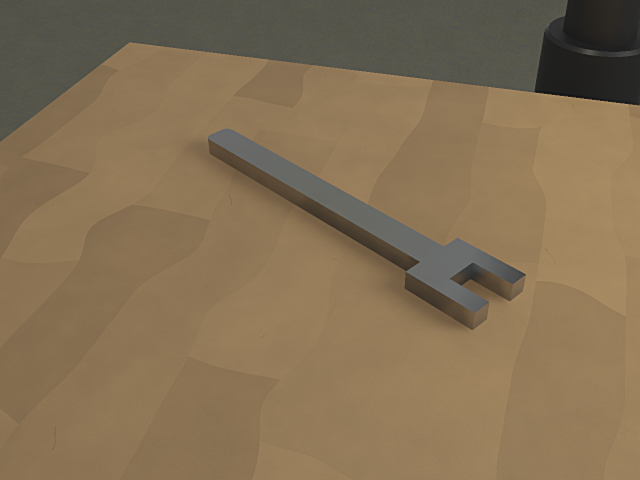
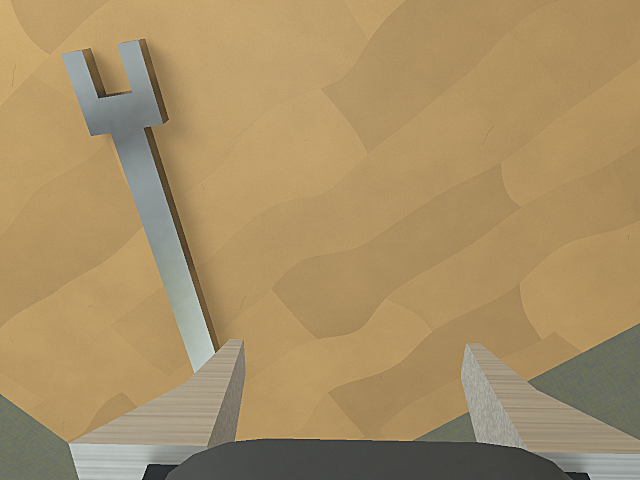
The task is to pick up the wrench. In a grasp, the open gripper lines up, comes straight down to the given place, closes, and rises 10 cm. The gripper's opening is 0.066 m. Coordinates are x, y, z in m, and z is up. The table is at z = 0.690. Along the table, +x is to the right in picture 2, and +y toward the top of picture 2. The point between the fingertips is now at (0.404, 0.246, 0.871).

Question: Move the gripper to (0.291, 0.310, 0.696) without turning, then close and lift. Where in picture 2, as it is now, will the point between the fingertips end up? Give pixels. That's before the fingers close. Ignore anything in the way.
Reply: (138, 58)

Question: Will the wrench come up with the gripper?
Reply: No.
